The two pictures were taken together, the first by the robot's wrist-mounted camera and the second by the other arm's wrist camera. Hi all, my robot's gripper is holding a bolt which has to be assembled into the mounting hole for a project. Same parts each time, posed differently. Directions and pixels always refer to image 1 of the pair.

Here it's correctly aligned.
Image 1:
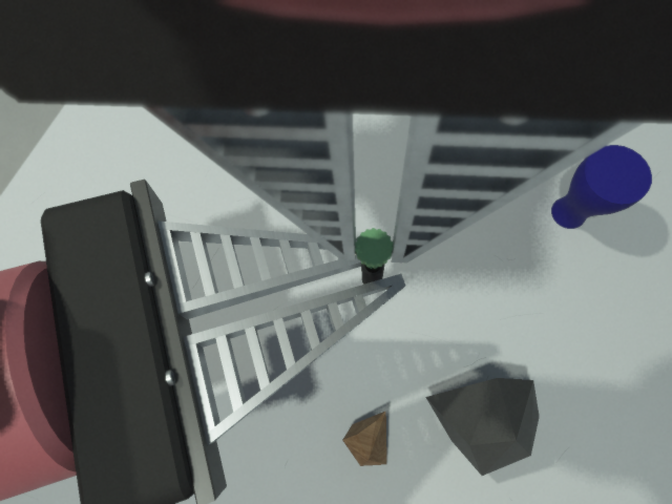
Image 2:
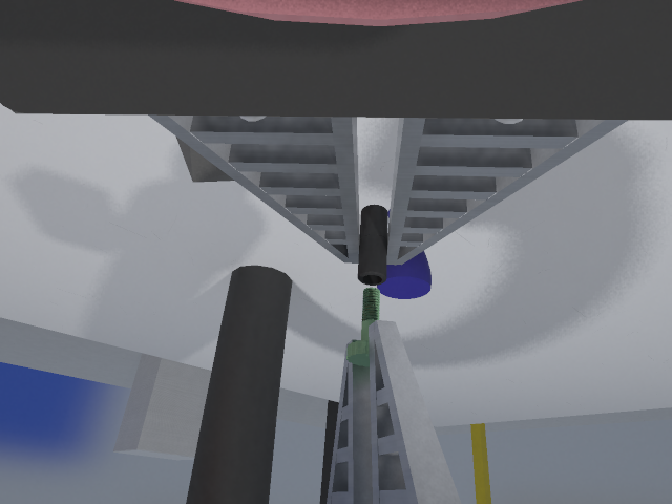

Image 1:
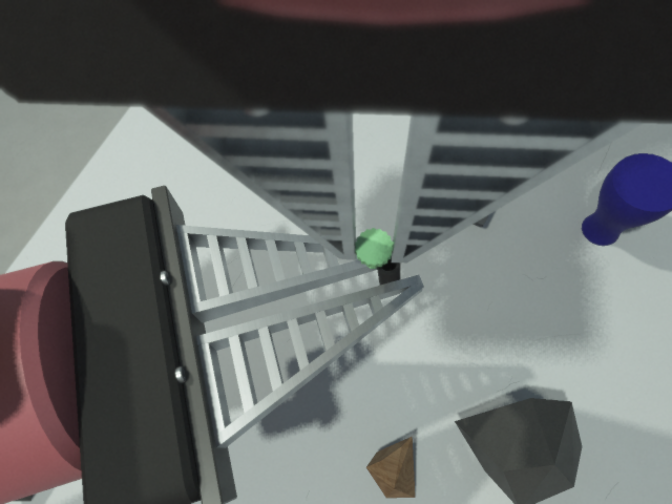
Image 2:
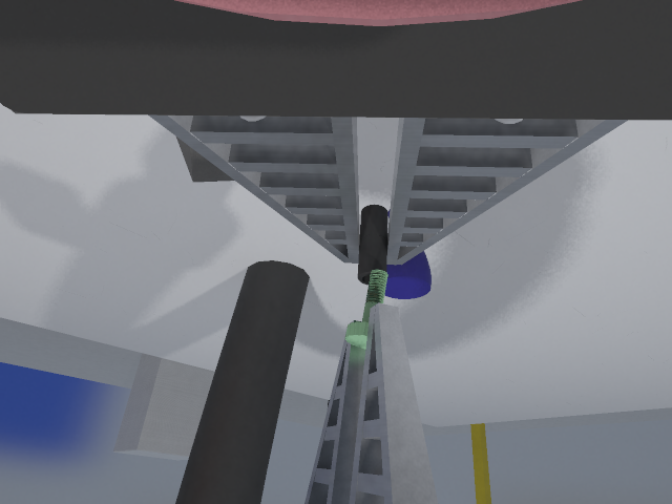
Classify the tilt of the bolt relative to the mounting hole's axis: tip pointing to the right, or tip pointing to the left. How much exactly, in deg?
left, 4°
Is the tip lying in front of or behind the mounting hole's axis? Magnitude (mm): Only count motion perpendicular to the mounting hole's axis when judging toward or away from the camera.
behind, 1 mm
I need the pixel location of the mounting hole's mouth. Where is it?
(388, 263)
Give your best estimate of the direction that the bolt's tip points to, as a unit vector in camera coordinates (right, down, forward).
[0.07, 0.27, 0.96]

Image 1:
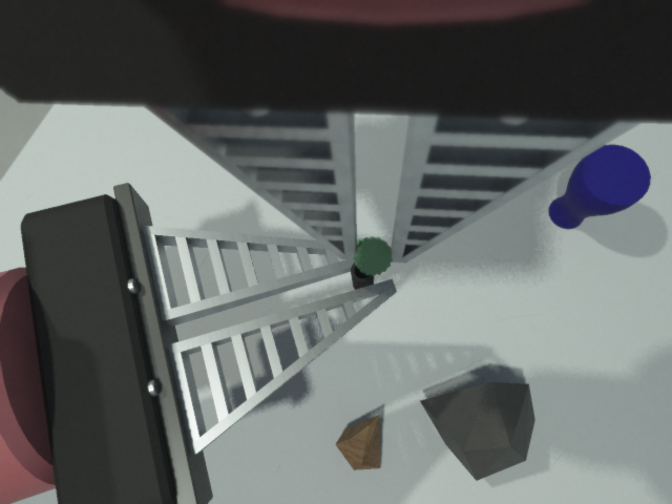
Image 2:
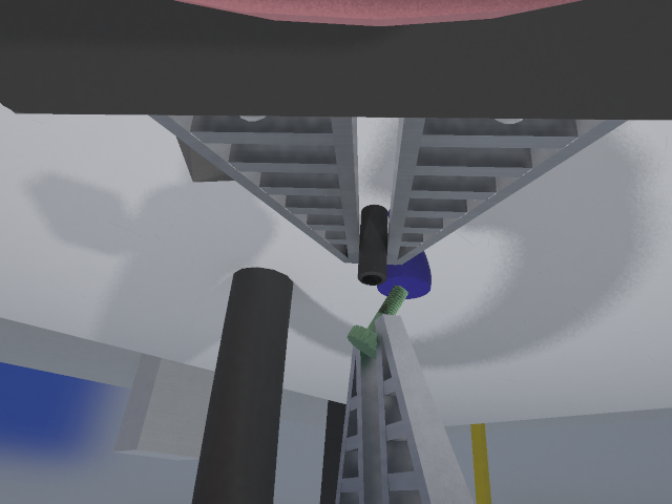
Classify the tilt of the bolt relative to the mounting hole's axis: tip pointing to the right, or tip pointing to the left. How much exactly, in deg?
left, 10°
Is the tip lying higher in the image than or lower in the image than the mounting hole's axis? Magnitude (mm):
higher, 9 mm
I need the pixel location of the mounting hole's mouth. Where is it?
(362, 270)
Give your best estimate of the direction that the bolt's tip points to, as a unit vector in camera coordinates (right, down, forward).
[-0.12, -0.21, 0.97]
